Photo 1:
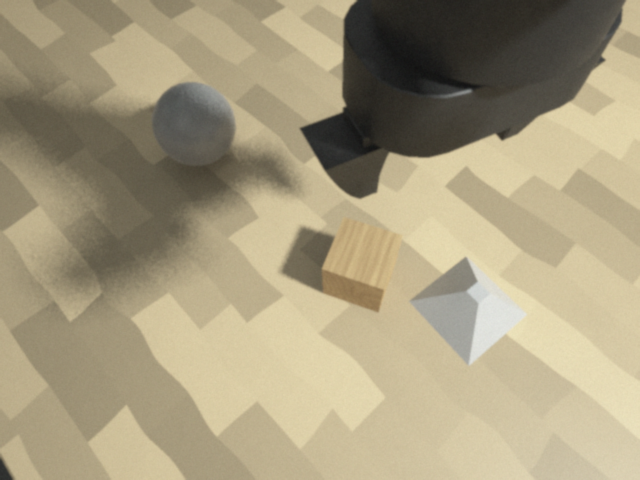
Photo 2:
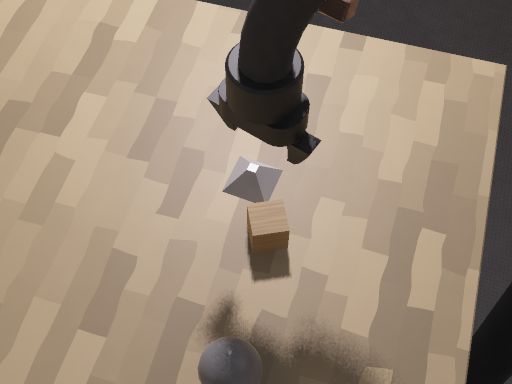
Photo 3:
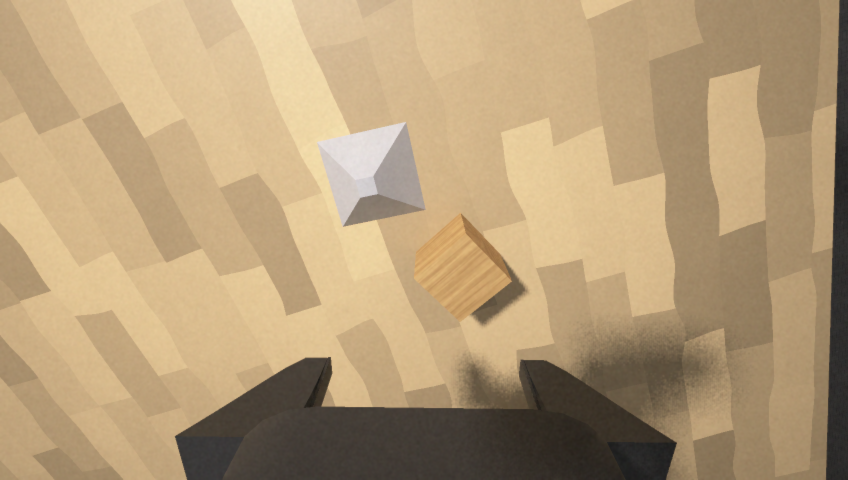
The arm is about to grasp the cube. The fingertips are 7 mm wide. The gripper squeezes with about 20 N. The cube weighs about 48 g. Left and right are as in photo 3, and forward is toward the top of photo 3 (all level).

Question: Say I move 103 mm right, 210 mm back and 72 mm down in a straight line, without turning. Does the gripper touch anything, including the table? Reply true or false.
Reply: false
